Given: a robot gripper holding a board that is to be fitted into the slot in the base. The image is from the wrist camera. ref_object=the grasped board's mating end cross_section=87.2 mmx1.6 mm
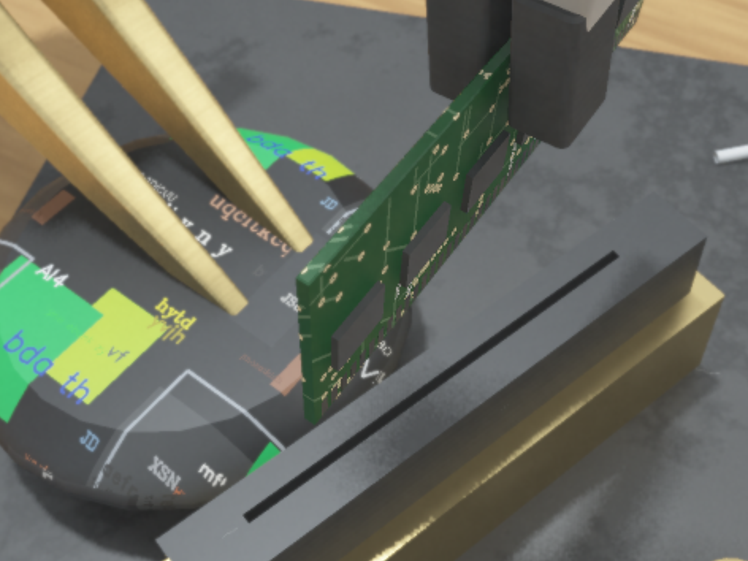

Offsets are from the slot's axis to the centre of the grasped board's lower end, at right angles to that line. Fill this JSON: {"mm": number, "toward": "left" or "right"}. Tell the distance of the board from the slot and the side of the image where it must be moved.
{"mm": 8.0, "toward": "left"}

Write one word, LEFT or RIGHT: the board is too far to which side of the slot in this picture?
RIGHT

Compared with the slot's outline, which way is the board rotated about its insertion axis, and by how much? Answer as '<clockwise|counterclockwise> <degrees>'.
counterclockwise 18

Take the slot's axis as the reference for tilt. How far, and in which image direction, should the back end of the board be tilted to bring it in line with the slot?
6° to the left

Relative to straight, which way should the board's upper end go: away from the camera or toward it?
Its upper end should go away from the camera.
